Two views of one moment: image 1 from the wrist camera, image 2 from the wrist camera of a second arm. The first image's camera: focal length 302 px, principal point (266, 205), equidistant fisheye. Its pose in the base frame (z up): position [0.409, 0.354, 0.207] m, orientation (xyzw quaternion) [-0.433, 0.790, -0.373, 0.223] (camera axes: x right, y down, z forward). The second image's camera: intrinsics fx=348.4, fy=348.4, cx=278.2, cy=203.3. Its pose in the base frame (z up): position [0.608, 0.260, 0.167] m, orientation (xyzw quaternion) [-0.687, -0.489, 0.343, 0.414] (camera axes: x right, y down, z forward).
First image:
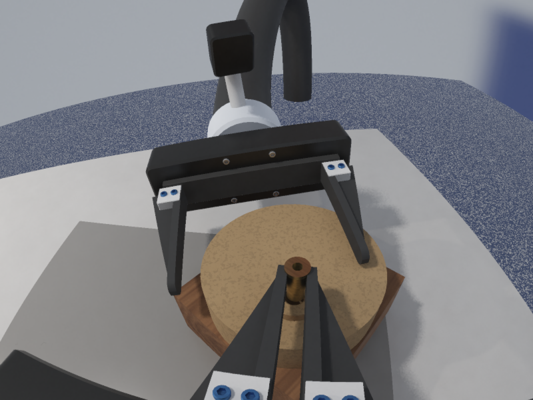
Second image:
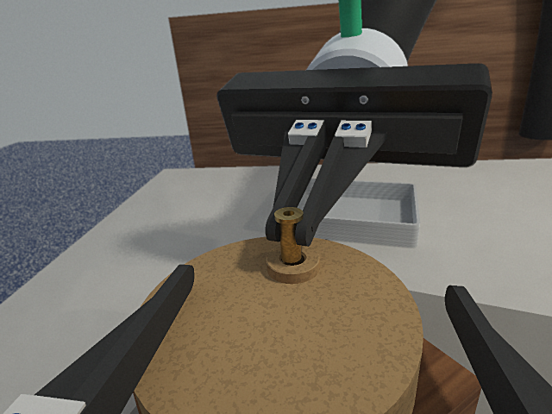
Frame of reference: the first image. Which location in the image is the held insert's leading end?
(295, 294)
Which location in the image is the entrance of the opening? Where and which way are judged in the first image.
(294, 295)
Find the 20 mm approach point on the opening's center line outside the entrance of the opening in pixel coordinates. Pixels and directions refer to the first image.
(296, 271)
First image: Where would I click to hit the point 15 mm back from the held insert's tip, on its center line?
(296, 276)
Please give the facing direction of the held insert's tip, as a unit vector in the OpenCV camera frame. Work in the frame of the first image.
[0.03, 0.78, 0.62]
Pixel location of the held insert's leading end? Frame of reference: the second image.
(291, 257)
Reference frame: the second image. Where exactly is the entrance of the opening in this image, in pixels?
(292, 257)
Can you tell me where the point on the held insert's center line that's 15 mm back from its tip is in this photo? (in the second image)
(289, 228)
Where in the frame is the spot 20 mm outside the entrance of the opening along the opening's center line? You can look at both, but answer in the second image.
(290, 218)
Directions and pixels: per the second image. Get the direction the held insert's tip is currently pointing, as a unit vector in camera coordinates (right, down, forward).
[0.07, 0.90, 0.42]
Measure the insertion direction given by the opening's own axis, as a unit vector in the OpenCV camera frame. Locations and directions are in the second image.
[0.07, 0.90, 0.42]
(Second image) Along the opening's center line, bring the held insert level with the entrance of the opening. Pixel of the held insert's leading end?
(291, 257)
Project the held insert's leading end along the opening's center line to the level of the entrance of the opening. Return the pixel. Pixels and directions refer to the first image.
(295, 294)
